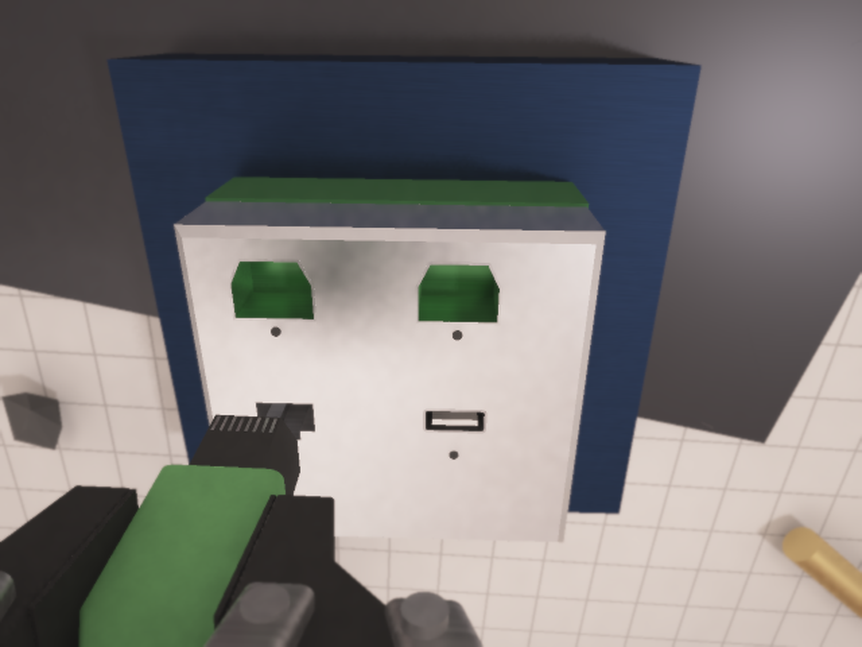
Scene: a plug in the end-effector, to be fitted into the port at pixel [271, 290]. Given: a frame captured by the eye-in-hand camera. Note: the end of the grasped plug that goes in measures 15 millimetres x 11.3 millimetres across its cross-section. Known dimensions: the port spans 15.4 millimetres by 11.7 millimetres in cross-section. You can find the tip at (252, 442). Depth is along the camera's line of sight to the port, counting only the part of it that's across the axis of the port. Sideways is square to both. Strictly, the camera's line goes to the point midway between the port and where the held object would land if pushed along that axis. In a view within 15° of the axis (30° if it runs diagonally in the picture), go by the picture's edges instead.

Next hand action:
Tilt the plug's back end 2° to the left and 4° toward the viewer, pivoting on its tip. Shift the plug 10 mm to the left and 13 mm toward the viewer. Then push it straight in.

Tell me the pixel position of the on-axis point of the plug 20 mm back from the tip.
(211, 540)

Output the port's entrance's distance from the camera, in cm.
12.2 cm

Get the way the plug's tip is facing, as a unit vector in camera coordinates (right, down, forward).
[0.03, -0.50, 0.86]

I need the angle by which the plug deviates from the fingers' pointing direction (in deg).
13

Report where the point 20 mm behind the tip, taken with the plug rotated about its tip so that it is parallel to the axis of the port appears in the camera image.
(210, 532)

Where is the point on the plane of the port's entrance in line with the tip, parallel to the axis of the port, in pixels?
(289, 363)
